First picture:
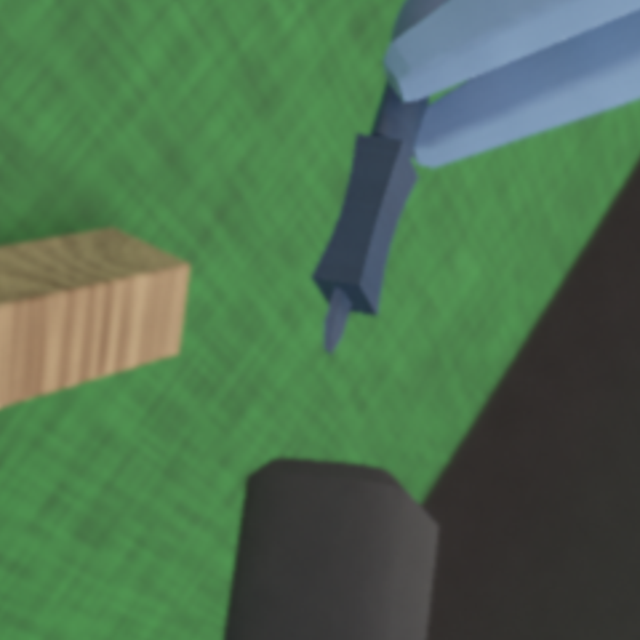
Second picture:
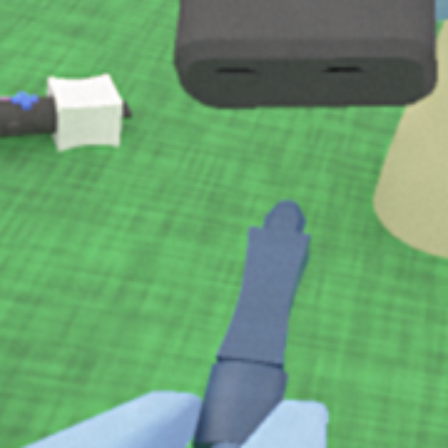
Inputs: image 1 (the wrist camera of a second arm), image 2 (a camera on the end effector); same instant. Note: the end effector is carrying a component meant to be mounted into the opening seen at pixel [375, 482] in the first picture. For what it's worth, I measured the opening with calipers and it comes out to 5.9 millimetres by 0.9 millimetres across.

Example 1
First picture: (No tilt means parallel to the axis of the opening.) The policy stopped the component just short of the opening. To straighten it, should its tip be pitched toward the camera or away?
Its tip should be pitched away from the camera.
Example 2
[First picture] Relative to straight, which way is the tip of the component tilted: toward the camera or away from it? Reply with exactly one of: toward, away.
toward
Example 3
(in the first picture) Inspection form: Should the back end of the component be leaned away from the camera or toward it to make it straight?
The back end should be leaned 5° toward the camera.
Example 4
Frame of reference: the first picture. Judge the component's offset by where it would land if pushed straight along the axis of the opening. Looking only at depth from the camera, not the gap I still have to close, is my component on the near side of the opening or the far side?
It's on the far side.
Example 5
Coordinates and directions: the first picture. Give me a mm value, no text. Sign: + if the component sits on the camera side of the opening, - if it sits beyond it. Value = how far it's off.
-8.8
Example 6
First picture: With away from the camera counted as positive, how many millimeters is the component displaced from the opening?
8.8 mm
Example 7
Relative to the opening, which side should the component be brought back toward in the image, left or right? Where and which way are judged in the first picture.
Right
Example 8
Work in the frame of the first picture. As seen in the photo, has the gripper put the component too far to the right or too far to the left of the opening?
It has put it too far to the left.
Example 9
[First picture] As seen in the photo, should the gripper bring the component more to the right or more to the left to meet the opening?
It should bring it more to the right.
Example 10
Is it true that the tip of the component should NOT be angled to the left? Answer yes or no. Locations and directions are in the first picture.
yes
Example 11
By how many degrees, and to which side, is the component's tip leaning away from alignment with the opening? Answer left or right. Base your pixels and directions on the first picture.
8 degrees, left
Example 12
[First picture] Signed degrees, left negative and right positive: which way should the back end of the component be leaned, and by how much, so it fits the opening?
-8°
